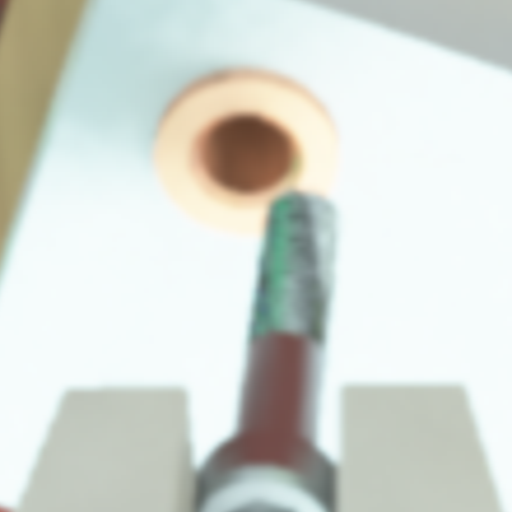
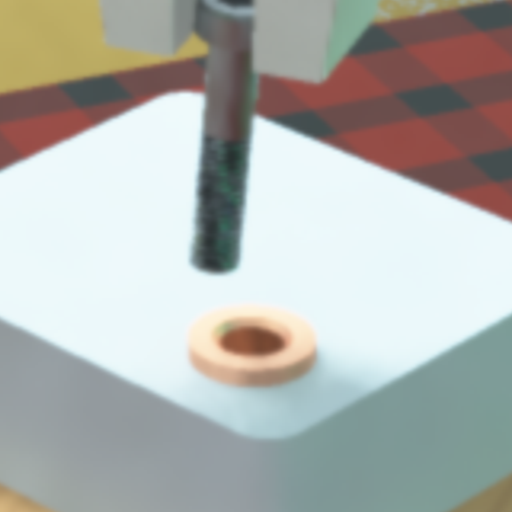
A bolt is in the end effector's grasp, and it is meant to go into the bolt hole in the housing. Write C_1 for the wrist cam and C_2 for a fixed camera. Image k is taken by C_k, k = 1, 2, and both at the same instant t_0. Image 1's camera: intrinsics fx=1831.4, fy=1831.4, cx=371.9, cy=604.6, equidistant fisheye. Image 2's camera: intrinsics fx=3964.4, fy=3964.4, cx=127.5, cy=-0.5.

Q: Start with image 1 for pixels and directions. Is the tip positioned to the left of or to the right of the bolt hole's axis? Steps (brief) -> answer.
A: Tip at [303, 217], bolt hole at [246, 161]
Gap along the axis ≈ 8.4 mm
Pushed straight in, it lands at [305, 158]
Its miss has a component of 58.5 px to the right
Scale that way ≈ 12.75 px/mm
Offset = 58.5 / 12.75 = 4.6 mm
Answer: right

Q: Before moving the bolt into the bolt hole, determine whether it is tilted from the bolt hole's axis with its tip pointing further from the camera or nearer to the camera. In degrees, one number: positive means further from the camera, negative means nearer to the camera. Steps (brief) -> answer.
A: If it were straight, the bolt would be seen about 34° from end-on
It's seen about 37° from end-on
Its rear end leans 37 - 34 = 3° further from the camera, so its tip points nearer to the camera
Answer: -3

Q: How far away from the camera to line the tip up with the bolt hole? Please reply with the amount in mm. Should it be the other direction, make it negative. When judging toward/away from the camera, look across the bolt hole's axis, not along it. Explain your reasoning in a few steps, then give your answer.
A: Image 1: tip at [303, 217], bolt hole at [246, 161]
Image 2: tip at [214, 263], bolt hole at [252, 336]
Let g be the gap along the axis, d the offset away from image 1's camera, and s the offset to the right in image 1
s ≈ 4.6 mm
In image 1 it looks 3.8 mm out along the axis: 0.53 g + 0.85 d - 0.03 s = 3.8
In image 2 it looks 7.9 mm out along the axis: 0.87 g + 0.45 d + 0.2 s = 7.9
Solving: g = 8.3 mm, d = -0.5 mm
Answer: 0.5

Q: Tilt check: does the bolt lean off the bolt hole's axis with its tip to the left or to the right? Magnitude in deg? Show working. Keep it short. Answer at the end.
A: Tip at [303, 217]
20 mm back along its center line: [280, 395]
If it were straight, that would be at [297, 385]
The difference has a component of 15.6 px to the left
At about 15.04 px/mm, that's 15.6 / 15.04 = 1.0 mm
Its rear end leans asin(1.0 / 20) = 3° that way, so its tip points to the right
Answer: right, 3°
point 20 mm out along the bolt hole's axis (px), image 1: [233, 313]
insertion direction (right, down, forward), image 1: [-0.01, -0.72, 0.70]
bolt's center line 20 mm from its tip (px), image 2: [229, 102]
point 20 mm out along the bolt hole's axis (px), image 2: [256, 177]
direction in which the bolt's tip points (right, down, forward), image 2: [-0.08, 0.91, 0.40]
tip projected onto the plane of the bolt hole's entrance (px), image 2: [212, 329]

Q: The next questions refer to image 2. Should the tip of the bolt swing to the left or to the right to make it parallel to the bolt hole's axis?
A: right

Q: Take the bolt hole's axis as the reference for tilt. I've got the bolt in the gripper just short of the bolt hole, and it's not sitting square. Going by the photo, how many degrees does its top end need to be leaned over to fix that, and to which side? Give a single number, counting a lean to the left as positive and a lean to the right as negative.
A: 4°
